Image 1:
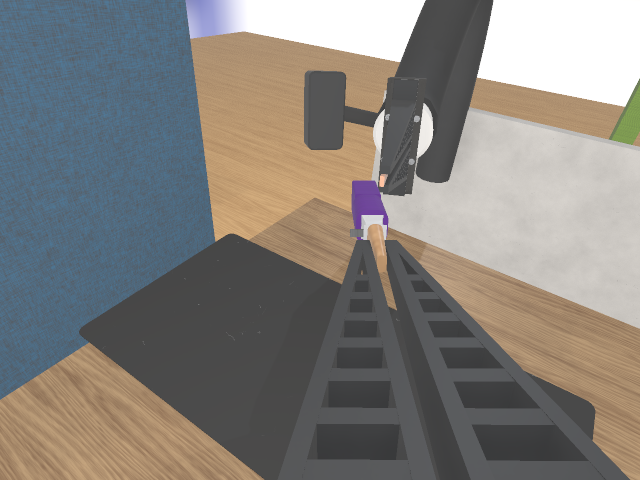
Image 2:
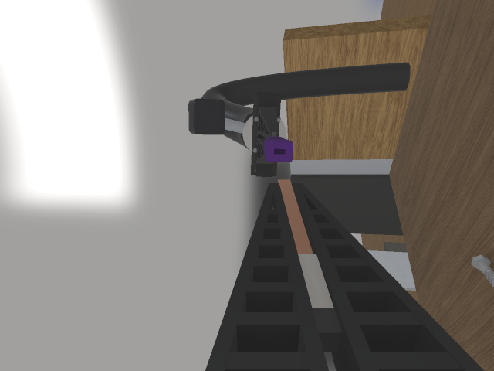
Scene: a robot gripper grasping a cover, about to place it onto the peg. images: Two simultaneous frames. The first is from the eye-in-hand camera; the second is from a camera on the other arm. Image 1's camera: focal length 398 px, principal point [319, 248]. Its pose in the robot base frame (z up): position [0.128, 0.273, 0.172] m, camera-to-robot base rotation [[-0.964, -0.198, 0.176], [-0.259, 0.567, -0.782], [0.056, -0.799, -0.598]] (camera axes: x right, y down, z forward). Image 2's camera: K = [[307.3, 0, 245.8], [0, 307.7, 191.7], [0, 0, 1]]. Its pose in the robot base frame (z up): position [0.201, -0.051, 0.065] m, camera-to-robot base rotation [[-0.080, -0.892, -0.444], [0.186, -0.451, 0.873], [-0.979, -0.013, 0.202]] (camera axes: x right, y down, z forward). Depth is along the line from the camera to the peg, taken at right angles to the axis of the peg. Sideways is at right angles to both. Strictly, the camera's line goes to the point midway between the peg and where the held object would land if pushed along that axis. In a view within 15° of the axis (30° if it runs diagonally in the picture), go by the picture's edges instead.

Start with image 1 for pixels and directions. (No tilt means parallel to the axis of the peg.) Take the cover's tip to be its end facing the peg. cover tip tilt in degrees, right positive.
-13
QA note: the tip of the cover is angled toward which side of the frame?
Left
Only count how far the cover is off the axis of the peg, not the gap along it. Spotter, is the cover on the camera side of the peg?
No
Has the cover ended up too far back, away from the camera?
Yes
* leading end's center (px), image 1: [363, 195]
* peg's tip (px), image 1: [381, 181]
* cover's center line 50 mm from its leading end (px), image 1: [375, 239]
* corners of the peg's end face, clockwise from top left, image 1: [380, 176], [384, 176], [383, 186], [379, 186]
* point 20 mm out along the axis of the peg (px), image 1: [377, 192]
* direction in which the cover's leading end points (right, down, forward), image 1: [0.01, -0.44, 0.90]
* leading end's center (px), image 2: [279, 151]
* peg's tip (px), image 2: [284, 182]
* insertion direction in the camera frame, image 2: [0.00, 0.45, -0.90]
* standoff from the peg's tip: 26.1 mm
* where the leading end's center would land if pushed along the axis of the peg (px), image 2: [285, 170]
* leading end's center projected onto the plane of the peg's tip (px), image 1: [370, 180]
